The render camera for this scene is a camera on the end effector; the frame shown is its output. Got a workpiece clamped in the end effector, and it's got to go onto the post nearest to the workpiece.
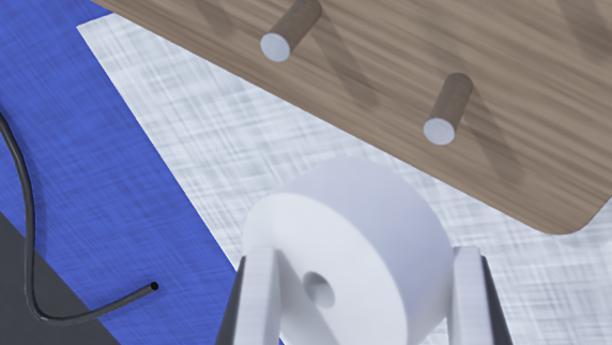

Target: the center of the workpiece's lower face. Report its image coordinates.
x=373, y=246
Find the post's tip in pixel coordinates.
x=438, y=131
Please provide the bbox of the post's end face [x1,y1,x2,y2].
[423, 118, 454, 144]
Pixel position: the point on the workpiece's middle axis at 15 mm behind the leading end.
x=324, y=285
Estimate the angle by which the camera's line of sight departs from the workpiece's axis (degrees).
50.1°
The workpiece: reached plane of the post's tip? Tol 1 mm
No
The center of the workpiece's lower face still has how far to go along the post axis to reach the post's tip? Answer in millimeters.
39.2 mm
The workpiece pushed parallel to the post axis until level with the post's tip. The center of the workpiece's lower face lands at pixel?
x=424, y=133
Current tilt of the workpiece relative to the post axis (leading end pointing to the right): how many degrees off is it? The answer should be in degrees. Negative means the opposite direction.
20.1
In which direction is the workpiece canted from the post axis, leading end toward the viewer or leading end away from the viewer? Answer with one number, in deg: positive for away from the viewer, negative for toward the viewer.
1.2
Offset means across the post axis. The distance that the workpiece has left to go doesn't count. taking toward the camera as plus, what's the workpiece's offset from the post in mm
-2.2 mm
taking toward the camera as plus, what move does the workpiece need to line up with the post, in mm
+2.2 mm
